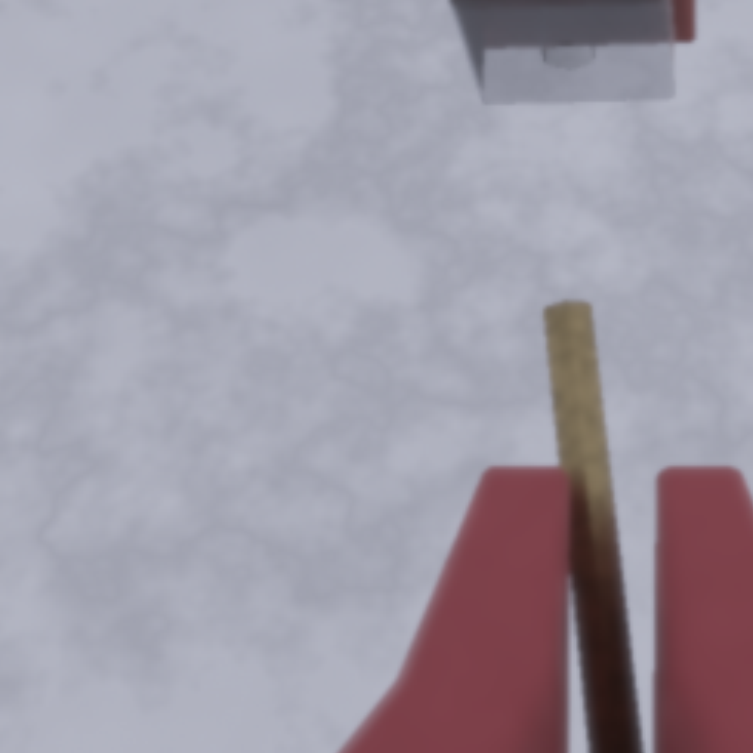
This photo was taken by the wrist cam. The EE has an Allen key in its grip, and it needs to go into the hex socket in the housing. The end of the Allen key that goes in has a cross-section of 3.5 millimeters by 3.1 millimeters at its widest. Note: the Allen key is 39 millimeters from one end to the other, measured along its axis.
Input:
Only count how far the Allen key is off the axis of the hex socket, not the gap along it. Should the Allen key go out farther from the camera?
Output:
No

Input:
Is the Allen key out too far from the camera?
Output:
Yes

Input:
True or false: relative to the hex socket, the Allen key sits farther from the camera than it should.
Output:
True

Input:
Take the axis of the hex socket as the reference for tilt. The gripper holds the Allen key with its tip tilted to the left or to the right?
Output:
The tip is tilted to the left.
